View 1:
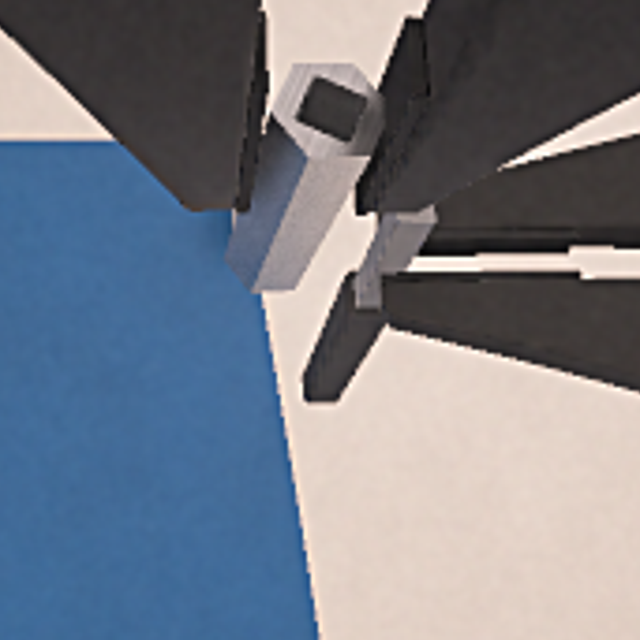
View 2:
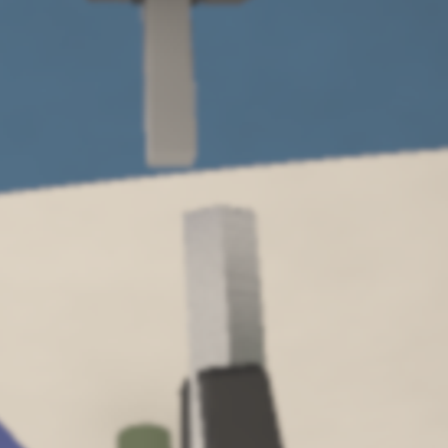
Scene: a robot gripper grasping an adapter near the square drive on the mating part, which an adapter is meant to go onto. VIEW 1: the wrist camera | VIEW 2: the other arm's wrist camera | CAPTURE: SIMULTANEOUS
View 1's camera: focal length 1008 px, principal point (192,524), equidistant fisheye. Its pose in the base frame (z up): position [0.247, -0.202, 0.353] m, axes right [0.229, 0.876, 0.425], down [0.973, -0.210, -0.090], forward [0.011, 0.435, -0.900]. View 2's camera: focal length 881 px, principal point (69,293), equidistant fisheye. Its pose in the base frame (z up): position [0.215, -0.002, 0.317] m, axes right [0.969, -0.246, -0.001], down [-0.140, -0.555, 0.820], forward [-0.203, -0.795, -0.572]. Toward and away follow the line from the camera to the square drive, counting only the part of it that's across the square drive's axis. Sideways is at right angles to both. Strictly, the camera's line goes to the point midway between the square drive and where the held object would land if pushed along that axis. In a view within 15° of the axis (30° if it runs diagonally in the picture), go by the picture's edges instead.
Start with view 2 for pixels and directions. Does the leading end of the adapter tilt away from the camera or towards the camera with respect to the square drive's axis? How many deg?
Away, 4°
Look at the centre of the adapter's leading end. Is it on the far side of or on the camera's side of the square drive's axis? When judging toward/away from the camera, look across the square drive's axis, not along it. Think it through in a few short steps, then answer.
View 2: leading end at (217,218), square drive at (171,158)
View 1: leading end at (267,256), square drive at (415,204)
Let g be the gap along the axis, d the offset away from view 2's camera, and s the offset to the right in view 2
s ≈ 6.7 mm
In view 2 it looks 10.0 mm out along the axis: 0.95 g + 0.31 d - 0.01 s = 10.0
In view 1 it looks -16.7 mm across the axis (right is positive): -0.8 d + 0.6 s = -16.7
Solving: g = 2.1 mm, d = 25.9 mm
Final answer: Far side
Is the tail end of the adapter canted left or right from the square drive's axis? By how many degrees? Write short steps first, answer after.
Leading end at (217,218)
20 mm back along its center line: (225,337)
If it were straight, that would be at (221,338)
The difference has a component of 3.4 px right
At about 6.17 px/mm, that's 3.4 / 6.17 = 0.6 mm
Its tail end leans asin(0.6 / 20) = 2° that way, so its leading end points left
Final answer: Right, 2°
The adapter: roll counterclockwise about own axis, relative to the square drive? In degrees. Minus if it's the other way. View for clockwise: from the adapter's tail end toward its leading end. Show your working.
Across its leading end, its midline runs from (184,213) to (249,223)
Matched to the square drive, that would run from (179,218) to (255,218)
So it's rolled about 24° clockwise
Final answer: -24
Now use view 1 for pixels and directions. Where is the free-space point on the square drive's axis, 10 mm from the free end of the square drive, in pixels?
(428,179)
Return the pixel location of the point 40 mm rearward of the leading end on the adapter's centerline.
(315,145)
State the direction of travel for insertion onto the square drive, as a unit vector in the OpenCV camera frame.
[0.00, 0.10, 1.00]
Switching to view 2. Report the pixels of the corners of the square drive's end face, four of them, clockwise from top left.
(150,151), (197,151), (191,166), (146,165)
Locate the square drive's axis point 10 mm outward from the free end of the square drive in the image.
(173,229)
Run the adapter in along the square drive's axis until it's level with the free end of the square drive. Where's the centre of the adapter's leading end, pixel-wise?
(217,206)
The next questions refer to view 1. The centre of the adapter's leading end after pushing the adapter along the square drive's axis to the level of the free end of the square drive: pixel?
(266,261)
